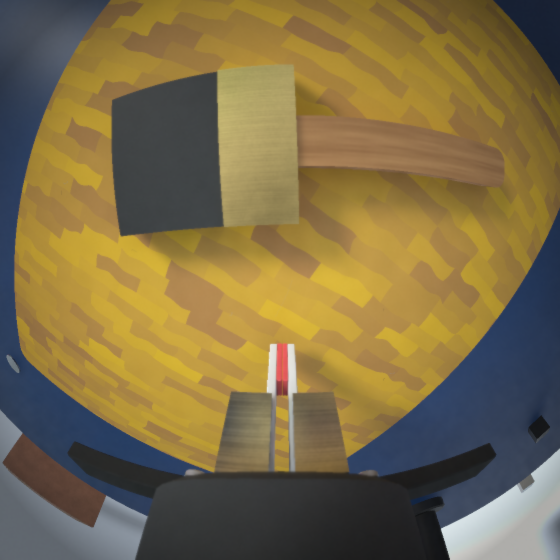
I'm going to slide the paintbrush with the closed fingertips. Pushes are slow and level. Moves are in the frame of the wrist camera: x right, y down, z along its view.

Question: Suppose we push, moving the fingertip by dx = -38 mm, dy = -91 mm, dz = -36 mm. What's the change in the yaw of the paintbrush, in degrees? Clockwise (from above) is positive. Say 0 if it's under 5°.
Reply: 27

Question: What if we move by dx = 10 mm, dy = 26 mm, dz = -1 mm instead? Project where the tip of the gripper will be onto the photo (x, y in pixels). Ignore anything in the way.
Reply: (303, 402)

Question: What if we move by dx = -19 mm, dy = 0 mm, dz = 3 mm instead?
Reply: (241, 348)

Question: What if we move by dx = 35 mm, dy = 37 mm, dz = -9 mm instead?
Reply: (355, 425)
